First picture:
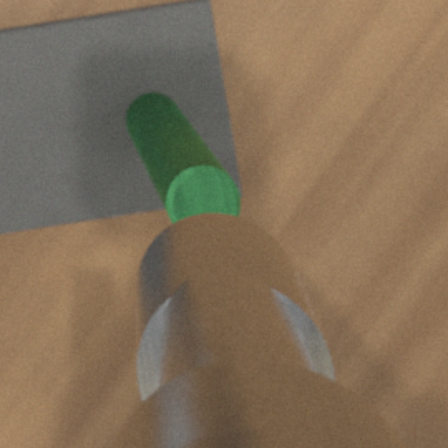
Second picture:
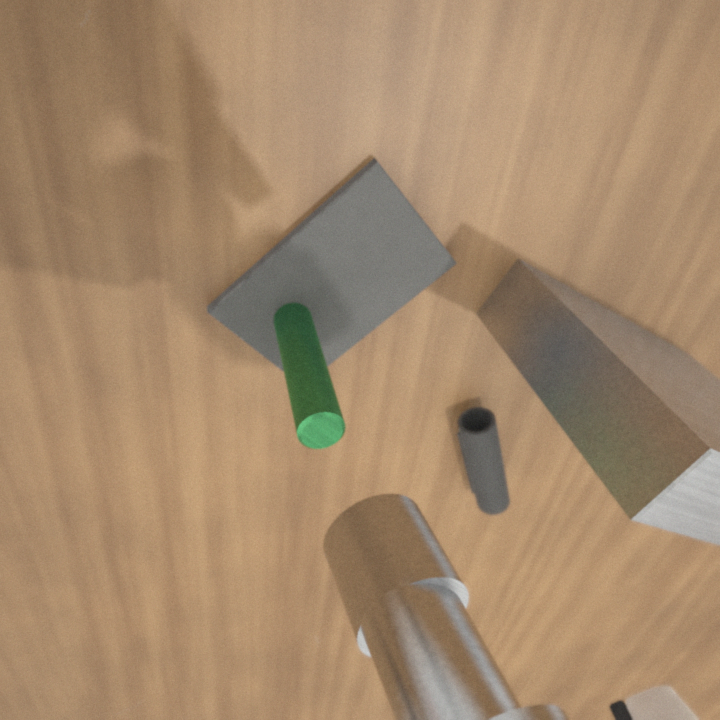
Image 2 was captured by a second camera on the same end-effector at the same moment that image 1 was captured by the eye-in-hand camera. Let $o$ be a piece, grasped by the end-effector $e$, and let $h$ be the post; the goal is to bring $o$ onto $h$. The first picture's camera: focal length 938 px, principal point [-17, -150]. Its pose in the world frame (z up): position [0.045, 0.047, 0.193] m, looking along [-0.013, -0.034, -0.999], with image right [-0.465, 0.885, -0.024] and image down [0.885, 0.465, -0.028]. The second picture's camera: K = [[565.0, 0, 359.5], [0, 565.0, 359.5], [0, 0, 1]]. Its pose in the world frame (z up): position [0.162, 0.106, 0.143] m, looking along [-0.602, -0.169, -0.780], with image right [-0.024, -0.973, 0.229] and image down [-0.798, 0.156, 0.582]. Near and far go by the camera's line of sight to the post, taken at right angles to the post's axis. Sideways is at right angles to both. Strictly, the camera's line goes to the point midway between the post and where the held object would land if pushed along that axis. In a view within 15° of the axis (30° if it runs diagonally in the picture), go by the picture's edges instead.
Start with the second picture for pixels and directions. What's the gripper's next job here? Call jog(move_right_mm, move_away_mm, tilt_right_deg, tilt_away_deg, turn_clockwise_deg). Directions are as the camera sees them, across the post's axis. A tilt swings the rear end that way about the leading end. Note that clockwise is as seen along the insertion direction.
jog(-4.4, 1.7, -7, 3, 0)
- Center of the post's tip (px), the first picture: [204, 204]
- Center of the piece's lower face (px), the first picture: [217, 293]
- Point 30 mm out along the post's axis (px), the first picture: [260, 296]
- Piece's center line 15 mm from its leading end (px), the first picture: [231, 359]
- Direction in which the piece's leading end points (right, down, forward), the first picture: [0.16, 0.02, 0.99]
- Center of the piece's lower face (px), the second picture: [372, 531]
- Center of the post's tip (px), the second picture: [322, 433]
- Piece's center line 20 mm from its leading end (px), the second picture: [419, 630]
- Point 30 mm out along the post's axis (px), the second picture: [351, 548]
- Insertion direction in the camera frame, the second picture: [-0.23, -0.58, 0.78]
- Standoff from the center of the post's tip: 29.2 mm
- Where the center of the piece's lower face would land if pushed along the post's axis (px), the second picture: [339, 422]
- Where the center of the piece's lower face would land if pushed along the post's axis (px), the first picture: [172, 205]
